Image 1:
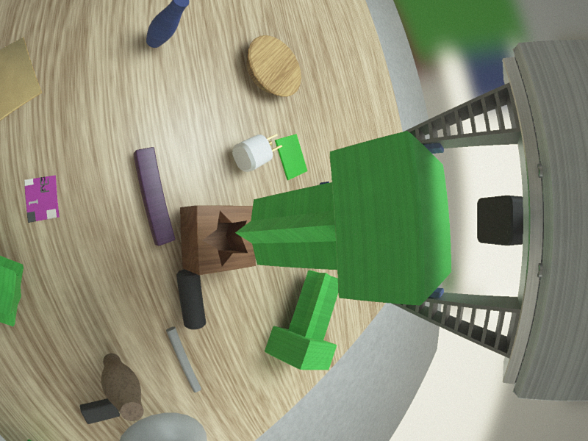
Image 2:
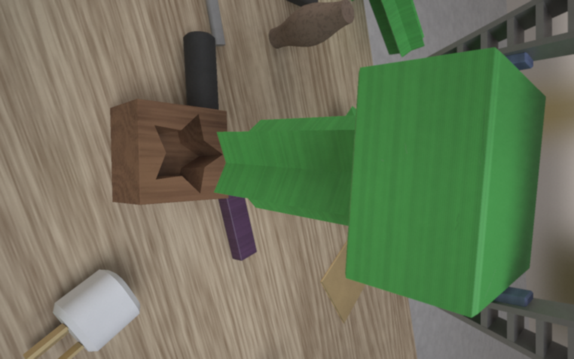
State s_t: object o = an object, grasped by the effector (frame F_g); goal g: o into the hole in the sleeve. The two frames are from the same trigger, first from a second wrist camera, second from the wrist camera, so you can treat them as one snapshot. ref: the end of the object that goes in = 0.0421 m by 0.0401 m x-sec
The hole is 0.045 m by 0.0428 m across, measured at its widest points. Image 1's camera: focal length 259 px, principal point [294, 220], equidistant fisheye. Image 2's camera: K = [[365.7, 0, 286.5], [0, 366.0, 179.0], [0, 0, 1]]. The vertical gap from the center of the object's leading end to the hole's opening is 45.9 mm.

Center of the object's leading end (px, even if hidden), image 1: [262, 231]
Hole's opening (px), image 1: [228, 238]
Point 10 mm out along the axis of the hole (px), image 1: [235, 239]
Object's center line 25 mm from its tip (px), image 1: [289, 229]
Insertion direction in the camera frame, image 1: [-0.72, 0.00, 0.69]
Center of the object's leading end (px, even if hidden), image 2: [245, 163]
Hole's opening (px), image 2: [188, 153]
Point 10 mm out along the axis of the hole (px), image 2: [198, 152]
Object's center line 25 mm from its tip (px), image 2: [283, 166]
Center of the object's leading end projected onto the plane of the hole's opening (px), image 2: [191, 165]
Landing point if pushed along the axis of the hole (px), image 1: [225, 229]
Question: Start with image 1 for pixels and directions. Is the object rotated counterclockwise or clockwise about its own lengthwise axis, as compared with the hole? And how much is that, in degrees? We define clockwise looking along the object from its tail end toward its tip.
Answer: 1° clockwise
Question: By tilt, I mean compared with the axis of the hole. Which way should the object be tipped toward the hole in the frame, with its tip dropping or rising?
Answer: rising
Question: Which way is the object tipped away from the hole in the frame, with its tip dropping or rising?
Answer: dropping
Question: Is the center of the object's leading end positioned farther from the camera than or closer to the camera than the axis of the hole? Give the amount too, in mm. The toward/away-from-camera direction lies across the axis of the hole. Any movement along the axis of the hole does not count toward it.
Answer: 3 mm closer
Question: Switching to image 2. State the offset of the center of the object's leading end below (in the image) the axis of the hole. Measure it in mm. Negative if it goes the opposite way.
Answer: 7
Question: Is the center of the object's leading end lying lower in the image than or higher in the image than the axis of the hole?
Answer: Lower
